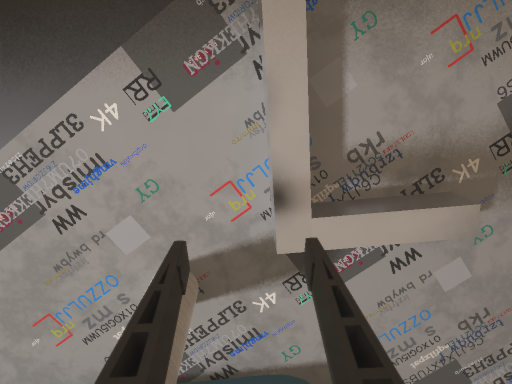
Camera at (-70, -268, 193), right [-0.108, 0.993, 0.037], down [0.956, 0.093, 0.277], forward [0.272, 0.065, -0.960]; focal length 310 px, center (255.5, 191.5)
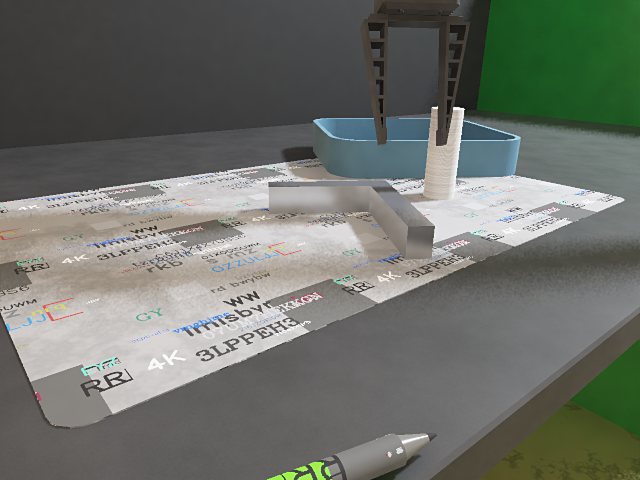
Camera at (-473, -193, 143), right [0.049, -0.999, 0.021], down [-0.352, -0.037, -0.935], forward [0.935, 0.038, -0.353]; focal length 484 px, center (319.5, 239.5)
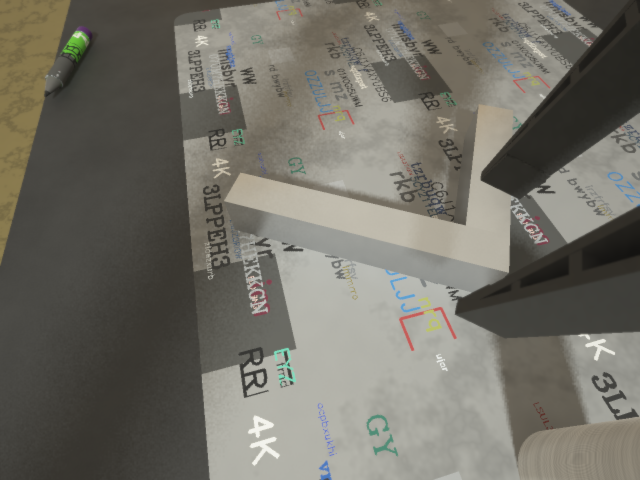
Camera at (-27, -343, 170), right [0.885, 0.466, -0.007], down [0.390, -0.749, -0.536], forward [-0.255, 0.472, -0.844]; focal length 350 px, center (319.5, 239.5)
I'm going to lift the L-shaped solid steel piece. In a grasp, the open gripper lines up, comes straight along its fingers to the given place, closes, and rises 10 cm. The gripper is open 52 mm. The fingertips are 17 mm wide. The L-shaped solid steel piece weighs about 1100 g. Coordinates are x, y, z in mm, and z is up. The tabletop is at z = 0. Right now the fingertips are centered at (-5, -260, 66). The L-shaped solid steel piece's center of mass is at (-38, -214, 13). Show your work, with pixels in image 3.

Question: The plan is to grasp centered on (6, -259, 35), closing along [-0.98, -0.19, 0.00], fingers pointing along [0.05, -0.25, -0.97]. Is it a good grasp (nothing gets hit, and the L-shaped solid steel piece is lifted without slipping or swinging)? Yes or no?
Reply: Open fingertips: (424, 277) and (554, 310)
Their height above the table: 35 mm
Way in: clear.
Between the pads: nothing. They close 23 mm to the side of it.
Answer: No
